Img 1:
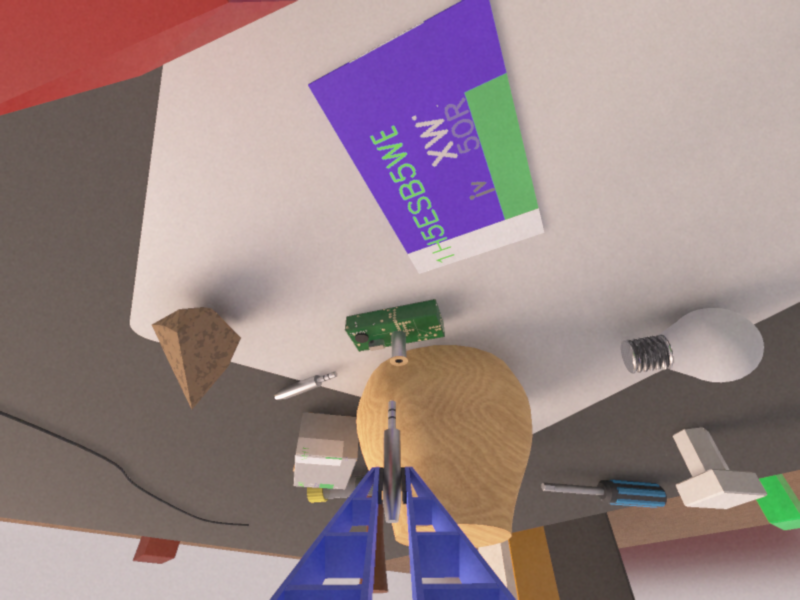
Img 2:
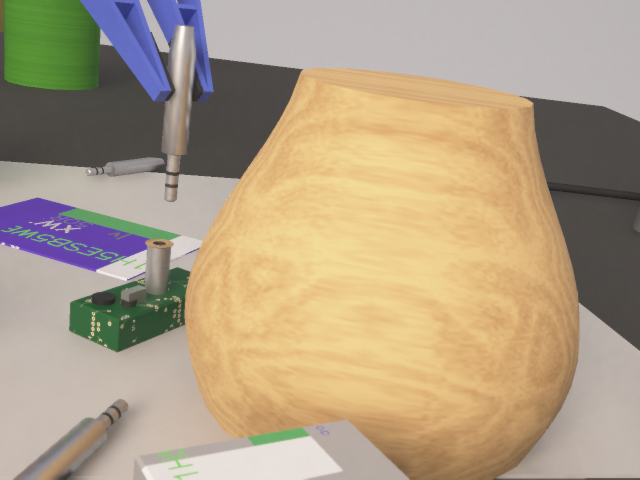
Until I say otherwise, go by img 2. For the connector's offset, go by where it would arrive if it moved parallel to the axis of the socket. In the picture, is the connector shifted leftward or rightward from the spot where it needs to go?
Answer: It's shifted rightward.
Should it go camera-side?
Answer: No.
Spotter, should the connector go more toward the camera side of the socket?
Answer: No
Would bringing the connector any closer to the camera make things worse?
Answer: Yes
